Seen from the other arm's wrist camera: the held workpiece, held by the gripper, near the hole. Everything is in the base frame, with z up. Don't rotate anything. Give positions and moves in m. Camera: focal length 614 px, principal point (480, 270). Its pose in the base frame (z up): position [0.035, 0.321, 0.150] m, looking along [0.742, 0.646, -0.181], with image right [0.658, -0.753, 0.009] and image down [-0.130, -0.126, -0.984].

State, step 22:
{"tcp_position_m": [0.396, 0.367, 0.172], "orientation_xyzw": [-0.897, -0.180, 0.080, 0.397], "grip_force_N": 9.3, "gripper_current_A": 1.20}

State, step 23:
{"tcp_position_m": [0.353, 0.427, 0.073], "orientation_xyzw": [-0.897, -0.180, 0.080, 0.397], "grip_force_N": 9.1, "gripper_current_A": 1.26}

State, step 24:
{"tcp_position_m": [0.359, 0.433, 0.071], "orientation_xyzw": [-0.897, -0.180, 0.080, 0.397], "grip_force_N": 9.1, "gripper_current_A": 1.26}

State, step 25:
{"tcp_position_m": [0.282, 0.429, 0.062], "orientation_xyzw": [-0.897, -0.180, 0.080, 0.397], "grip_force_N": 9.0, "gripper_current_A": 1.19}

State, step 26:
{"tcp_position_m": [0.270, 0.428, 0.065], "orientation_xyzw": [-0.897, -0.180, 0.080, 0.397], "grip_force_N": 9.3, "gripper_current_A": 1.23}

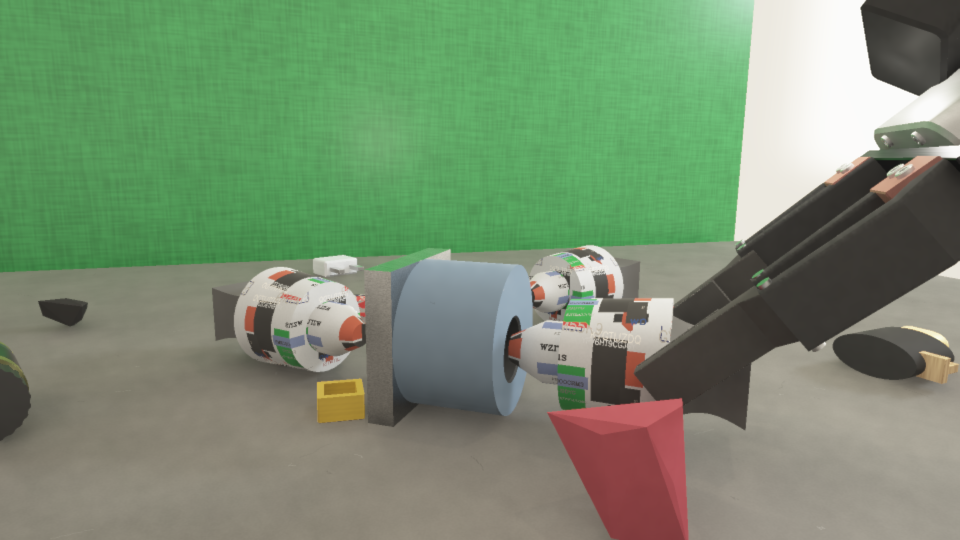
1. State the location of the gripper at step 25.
[0.282, 0.429, 0.062]
